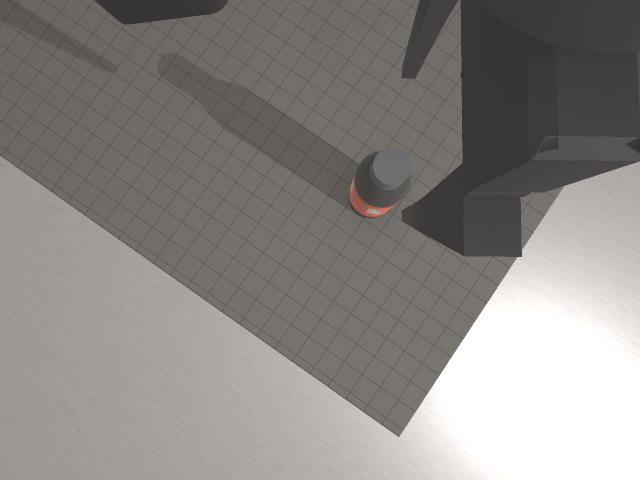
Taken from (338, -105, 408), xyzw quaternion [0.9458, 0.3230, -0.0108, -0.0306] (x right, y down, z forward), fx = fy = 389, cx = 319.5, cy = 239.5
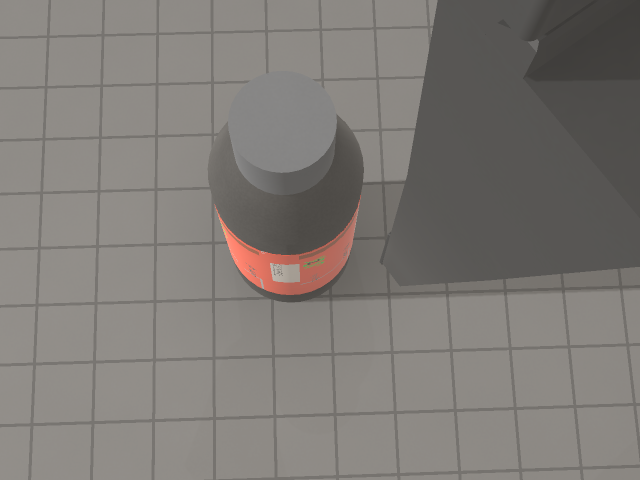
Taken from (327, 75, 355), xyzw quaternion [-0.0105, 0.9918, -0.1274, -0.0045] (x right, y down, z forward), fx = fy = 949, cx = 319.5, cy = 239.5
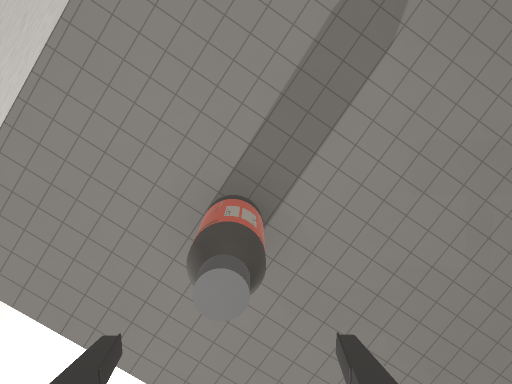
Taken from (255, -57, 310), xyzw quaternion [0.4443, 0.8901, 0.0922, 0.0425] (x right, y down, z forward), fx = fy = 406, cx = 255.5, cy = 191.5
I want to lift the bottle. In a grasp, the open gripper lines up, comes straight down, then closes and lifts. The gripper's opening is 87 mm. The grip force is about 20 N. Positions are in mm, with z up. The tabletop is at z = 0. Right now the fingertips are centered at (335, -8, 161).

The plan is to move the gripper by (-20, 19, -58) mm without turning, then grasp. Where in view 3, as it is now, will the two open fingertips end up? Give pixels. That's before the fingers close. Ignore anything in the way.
(206, 275) and (365, 275)

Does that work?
No
